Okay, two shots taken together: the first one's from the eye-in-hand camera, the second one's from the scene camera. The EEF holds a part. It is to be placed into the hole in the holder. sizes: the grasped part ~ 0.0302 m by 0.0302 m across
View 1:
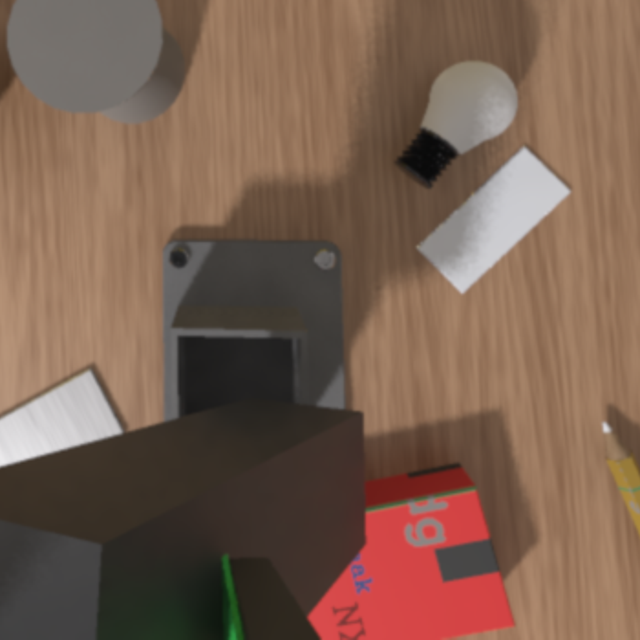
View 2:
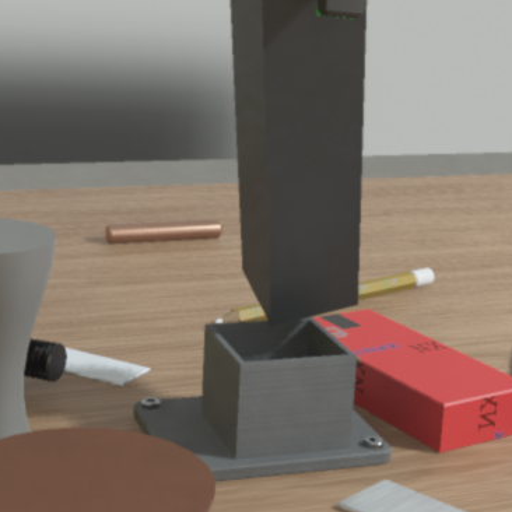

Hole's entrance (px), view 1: [239, 399]
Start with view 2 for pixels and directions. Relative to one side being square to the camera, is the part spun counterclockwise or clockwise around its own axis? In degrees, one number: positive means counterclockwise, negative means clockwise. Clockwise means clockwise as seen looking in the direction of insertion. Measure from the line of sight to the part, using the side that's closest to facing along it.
20
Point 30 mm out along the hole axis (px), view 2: [284, 249]
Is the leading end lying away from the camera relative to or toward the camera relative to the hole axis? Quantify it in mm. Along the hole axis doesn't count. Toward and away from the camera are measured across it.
Away, 20 mm
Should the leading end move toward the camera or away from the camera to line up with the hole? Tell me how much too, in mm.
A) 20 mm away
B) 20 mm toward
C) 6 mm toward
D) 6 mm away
B
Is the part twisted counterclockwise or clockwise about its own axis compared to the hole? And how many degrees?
0°
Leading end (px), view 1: [305, 466]
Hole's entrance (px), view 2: [278, 339]
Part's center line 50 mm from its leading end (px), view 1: [236, 509]
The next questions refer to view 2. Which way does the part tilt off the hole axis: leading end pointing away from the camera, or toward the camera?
Away
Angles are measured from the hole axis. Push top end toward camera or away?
away
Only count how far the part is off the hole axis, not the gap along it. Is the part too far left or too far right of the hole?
right
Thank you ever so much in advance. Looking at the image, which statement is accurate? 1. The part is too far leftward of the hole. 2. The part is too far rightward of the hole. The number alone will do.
2
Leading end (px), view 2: [299, 287]
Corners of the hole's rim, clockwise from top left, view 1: [177, 335], [300, 338], [303, 466], [178, 460]
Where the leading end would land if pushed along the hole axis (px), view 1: [301, 448]
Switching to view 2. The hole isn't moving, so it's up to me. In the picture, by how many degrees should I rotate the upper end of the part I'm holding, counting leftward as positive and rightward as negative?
-3°
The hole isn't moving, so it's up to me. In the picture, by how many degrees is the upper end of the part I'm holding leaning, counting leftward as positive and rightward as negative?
3°
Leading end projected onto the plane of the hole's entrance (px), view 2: [297, 320]
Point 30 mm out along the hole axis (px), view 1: [240, 442]
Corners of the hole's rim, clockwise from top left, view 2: [212, 325], [309, 319], [348, 354], [244, 361]
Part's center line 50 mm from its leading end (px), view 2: [298, 165]
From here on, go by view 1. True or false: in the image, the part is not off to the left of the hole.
True
